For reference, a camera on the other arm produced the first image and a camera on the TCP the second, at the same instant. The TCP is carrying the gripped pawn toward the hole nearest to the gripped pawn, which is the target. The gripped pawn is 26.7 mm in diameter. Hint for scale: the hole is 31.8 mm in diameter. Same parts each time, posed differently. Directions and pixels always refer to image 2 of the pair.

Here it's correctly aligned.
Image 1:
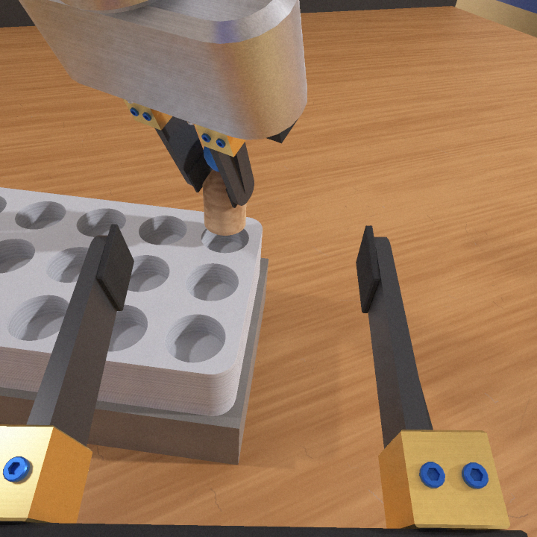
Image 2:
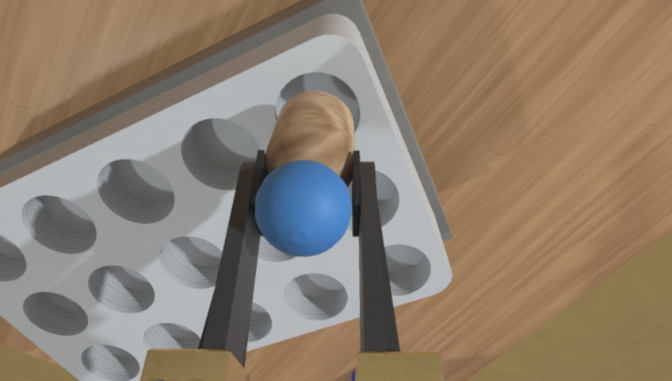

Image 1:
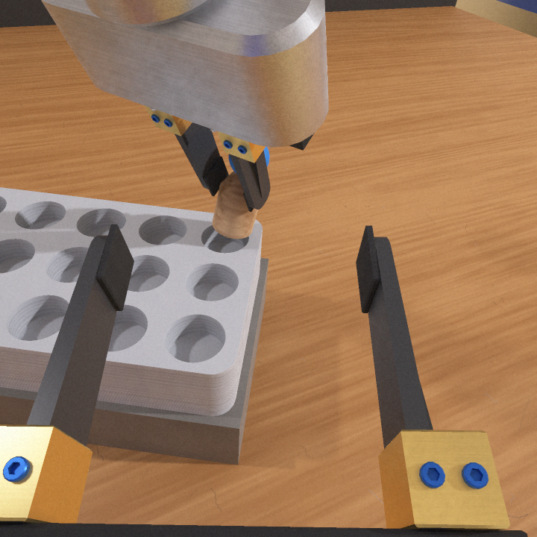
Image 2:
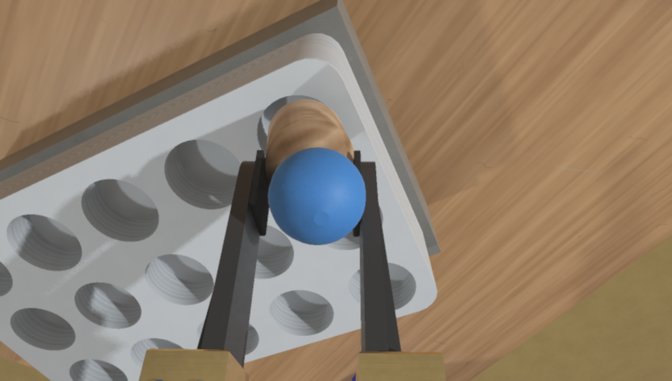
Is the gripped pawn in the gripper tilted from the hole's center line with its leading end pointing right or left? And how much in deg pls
Left, 6.0°
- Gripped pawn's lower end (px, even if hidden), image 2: (305, 136)

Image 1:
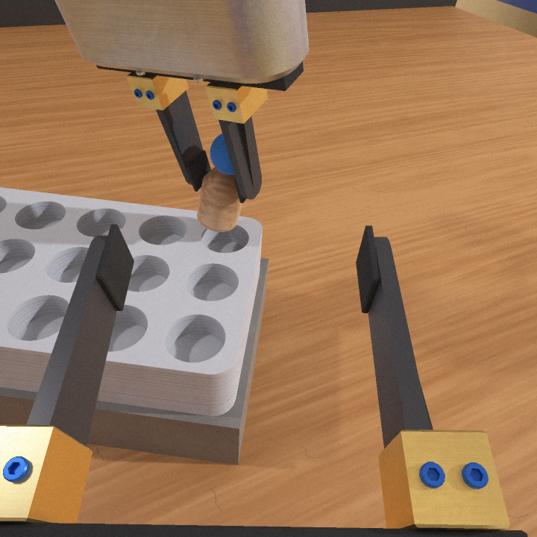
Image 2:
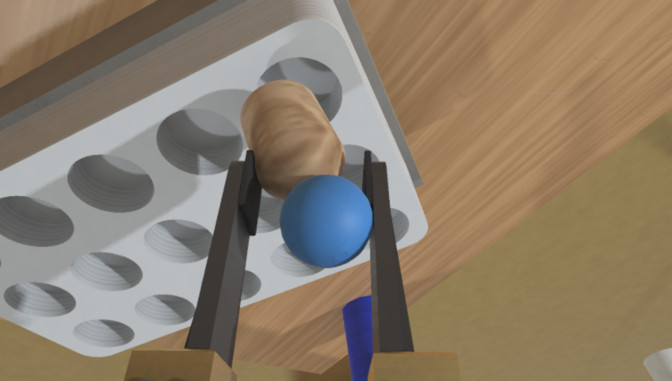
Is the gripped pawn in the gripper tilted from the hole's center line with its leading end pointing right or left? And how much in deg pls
Left, 11.8°
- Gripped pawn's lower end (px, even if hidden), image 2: (279, 115)

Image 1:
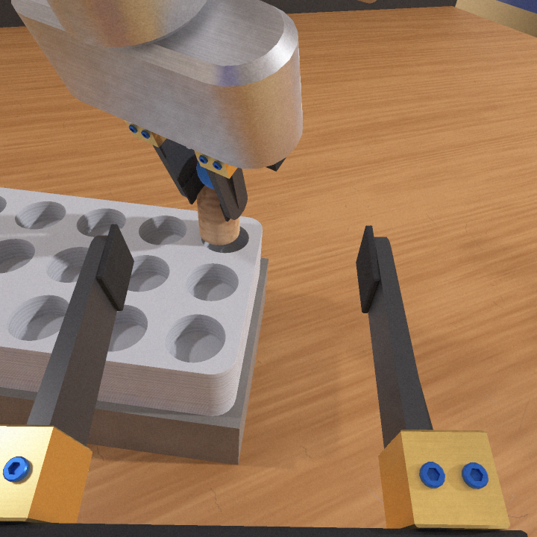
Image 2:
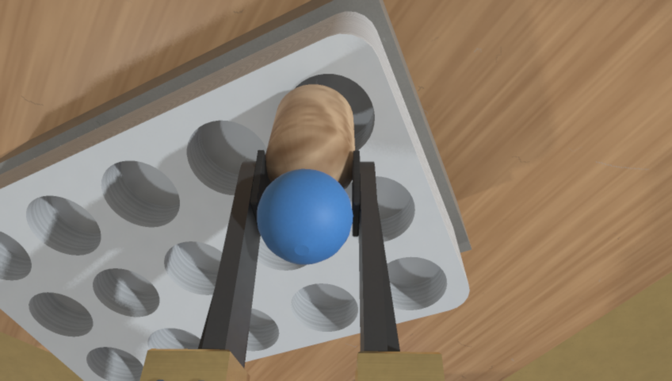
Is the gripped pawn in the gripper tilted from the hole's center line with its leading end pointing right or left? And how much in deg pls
Left, 4.7°
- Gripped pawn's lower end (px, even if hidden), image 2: (314, 120)
